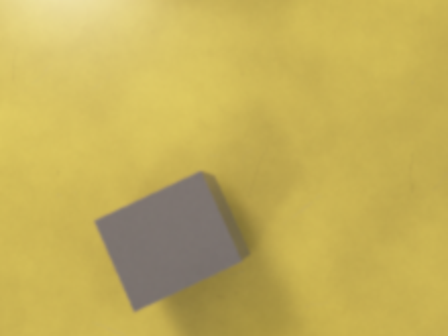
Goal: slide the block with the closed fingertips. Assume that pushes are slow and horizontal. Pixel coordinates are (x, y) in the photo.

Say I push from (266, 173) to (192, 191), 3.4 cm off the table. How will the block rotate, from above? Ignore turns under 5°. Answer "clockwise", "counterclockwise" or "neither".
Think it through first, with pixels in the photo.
In the photo, it goes mostly left.
The center of mass is at (177, 238).
The push's line passes above the center of mass.
Pushing left, above the center of mass, turns it counterclockwise.
Answer: counterclockwise
